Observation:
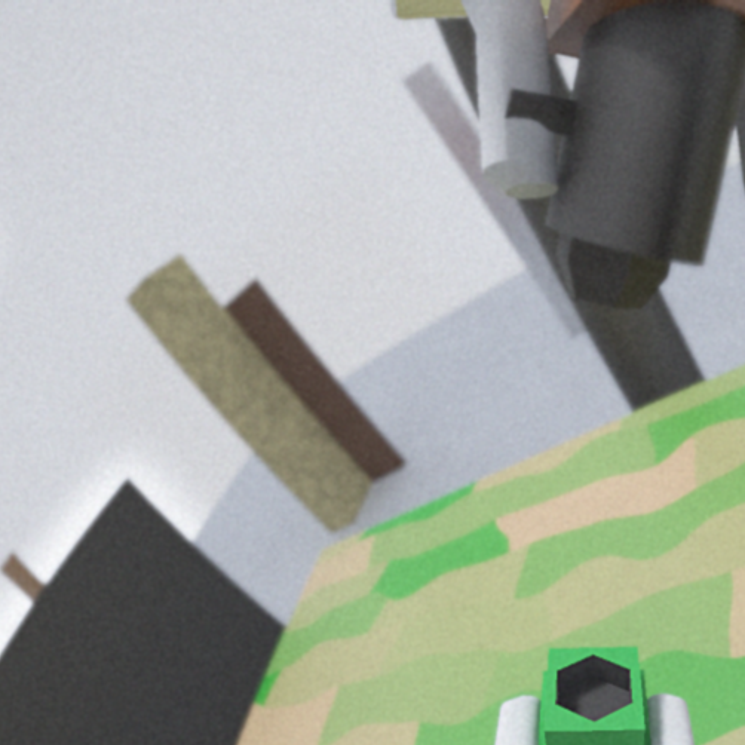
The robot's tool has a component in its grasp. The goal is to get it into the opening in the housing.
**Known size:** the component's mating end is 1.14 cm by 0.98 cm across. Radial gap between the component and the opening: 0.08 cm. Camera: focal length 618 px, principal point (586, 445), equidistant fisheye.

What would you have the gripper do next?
Tilt the component's rear end 12° to the left and 8° nearer to the camera, pivoting on its tip. Turn it 12° clockwise, as seen from its rear end. Move the component 1.7 mm to the left. Then push it straight in.
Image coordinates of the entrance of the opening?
(593, 686)
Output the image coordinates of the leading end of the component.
(604, 299)
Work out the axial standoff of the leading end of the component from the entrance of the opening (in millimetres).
58.4 mm
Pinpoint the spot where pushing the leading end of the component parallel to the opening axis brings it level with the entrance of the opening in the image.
(604, 685)
